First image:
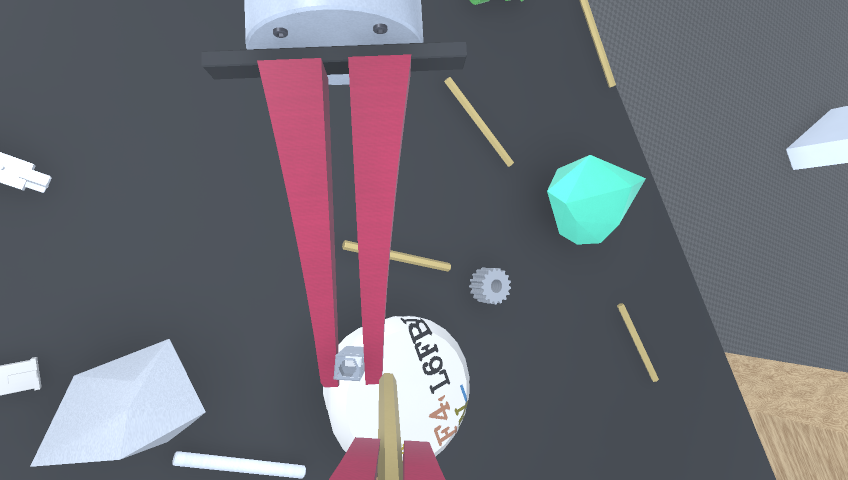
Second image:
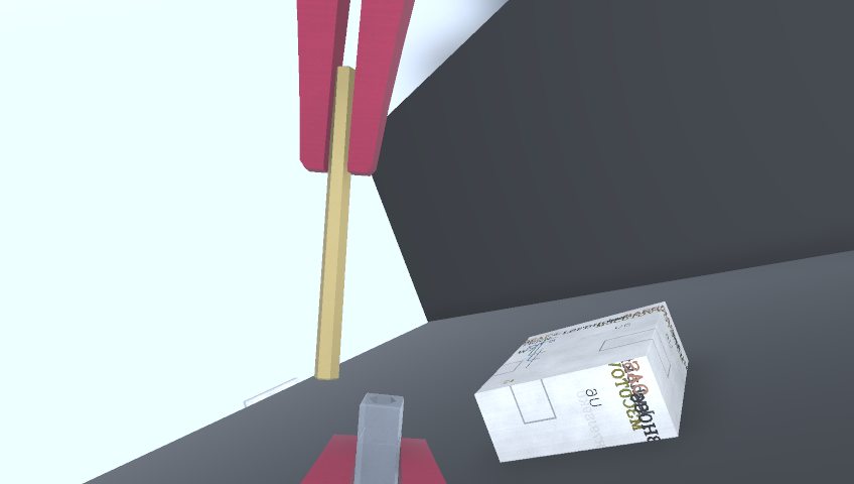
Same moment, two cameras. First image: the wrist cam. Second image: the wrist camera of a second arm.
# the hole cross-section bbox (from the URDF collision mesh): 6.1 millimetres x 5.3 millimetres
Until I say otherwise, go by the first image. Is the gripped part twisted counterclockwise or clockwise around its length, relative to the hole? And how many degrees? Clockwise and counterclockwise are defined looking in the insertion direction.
0 deg
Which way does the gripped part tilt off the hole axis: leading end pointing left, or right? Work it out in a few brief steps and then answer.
Leading end at (387, 380)
50 mm back along its center line: (389, 451)
If it were straight, that would be at (382, 412)
The difference has a component of 7.6 px right
At about 4.23 px/mm, that's 7.6 / 4.23 = 1.8 mm
Its tail end leans asin(1.8 / 50) = 2° that way, so its leading end points left
Answer: left
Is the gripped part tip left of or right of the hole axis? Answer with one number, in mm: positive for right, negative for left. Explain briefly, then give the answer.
Leading end at (387, 380), hole at (347, 368)
Gap along the axis ≈ 2.6 mm
Pushed straight in, it lands at (387, 378)
Its miss has a component of 40.5 px right
Scale that way ≈ 3.01 px/mm
Offset = 40.5 / 3.01 = 13.5 mm
Answer: 13.5
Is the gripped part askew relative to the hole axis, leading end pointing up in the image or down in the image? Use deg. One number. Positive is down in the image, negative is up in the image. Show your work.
Leading end at (387, 380)
50 mm back along its center line: (389, 451)
If it were straight, that would be at (382, 412)
The difference has a component of 40.3 px down in the image
At about 4.36 px/mm, that's 40.3 / 4.36 = 9.2 mm
Its tail end leans asin(9.2 / 50) = 11° that way, so its leading end points up in the image
Answer: -11
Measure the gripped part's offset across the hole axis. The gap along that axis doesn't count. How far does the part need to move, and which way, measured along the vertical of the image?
3.5 mm toward the top
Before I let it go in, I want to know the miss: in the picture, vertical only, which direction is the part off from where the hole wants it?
Down
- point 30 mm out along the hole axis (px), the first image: (336, 382)
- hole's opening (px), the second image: (382, 399)
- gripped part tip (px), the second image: (326, 378)
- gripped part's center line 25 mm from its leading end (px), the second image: (333, 270)
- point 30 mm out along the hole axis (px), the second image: (392, 266)
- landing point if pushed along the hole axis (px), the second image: (325, 390)
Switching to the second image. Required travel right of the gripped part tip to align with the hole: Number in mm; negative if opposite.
13.0
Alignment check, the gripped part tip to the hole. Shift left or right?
right
